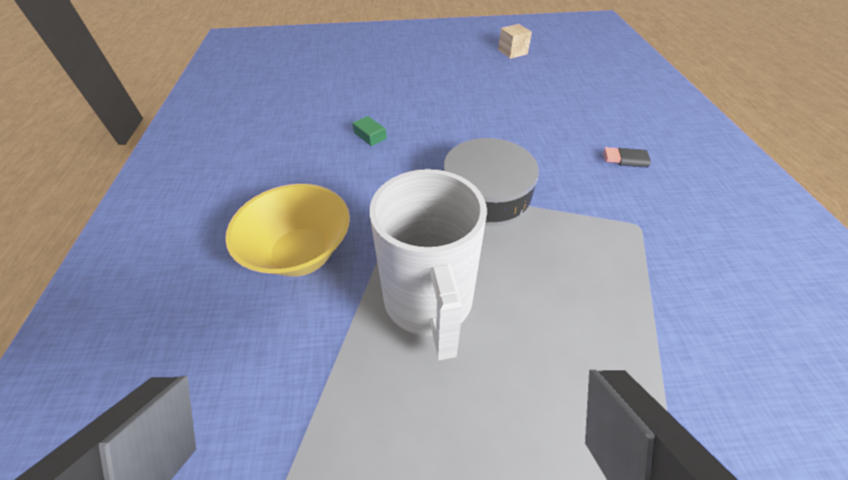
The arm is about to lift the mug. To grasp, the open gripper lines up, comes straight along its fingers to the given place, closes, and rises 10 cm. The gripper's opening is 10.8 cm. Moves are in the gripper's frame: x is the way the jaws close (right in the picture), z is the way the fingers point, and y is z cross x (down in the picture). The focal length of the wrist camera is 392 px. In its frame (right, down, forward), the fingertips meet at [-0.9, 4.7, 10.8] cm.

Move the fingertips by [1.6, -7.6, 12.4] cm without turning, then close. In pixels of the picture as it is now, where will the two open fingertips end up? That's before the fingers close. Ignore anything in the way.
[335, 152] and [530, 149]

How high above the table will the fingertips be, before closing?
12.9 cm

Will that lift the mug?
No

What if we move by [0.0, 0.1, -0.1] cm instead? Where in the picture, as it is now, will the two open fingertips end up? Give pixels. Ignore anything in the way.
[191, 418] and [587, 412]

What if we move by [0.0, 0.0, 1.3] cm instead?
[218, 386] and [568, 381]
